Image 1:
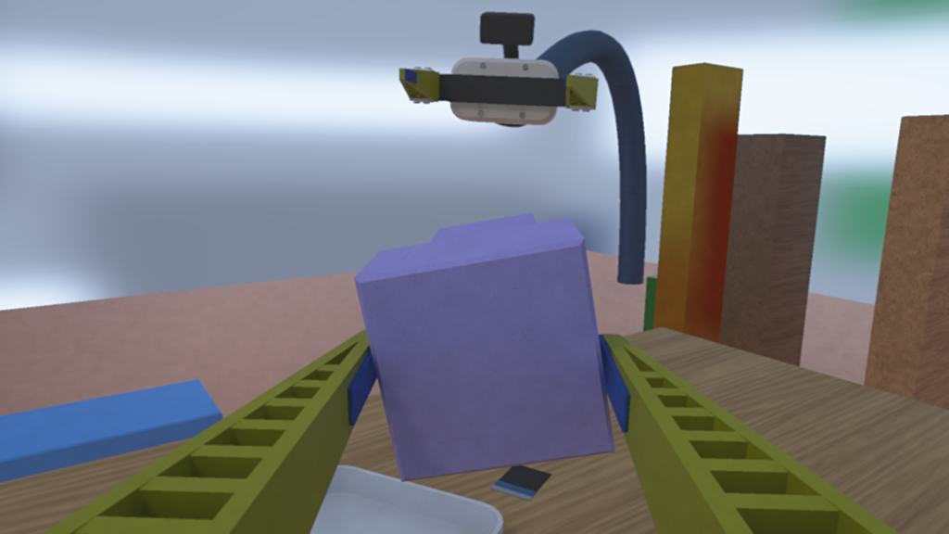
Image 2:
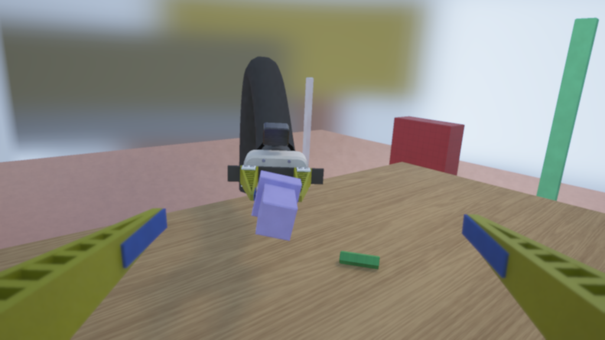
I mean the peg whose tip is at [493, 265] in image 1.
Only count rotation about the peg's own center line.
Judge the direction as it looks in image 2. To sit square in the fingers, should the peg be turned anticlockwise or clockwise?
anticlockwise
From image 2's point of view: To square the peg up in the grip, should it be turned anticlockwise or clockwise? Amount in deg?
anticlockwise, 11°
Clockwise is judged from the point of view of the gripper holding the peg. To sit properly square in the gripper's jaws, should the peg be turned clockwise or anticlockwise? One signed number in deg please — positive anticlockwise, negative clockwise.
-11
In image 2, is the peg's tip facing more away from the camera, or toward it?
toward
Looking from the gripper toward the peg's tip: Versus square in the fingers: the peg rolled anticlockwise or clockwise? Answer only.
anticlockwise
